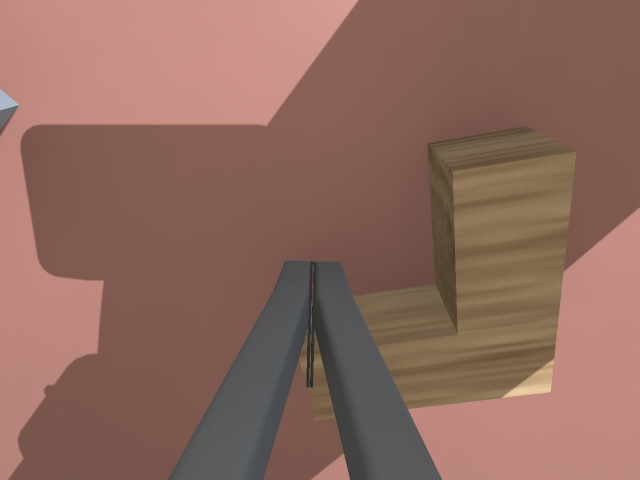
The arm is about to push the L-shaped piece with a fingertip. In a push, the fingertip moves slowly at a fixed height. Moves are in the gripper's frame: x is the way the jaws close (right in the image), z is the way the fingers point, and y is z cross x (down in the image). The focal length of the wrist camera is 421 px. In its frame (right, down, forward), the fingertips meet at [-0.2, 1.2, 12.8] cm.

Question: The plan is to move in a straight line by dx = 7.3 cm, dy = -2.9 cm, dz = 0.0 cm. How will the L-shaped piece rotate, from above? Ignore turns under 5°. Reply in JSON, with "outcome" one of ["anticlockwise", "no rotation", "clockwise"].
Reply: {"outcome": "clockwise"}

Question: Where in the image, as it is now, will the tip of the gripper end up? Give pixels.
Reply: [582, 199]

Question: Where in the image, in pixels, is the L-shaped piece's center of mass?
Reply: [445, 303]

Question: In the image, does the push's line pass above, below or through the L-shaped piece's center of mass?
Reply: Above it

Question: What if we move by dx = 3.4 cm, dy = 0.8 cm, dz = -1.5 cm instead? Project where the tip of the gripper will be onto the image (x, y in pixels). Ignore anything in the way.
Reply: [431, 336]
